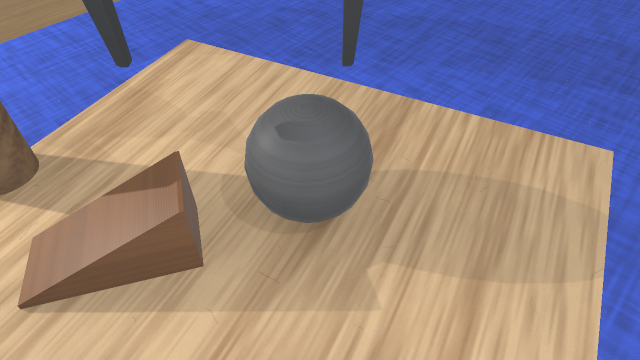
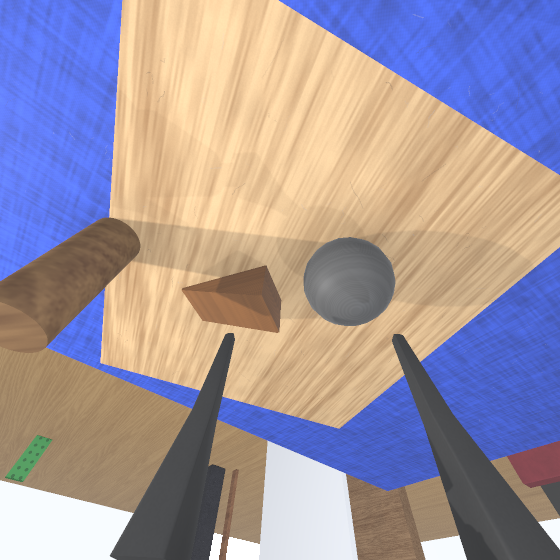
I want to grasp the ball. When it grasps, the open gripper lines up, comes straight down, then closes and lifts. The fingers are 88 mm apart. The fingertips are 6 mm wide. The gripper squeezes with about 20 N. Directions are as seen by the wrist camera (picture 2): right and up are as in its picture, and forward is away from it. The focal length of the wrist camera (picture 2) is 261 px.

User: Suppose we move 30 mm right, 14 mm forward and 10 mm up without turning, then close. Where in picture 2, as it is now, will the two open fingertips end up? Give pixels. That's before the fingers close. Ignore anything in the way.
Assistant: (286, 315) and (432, 315)

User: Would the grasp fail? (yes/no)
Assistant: yes
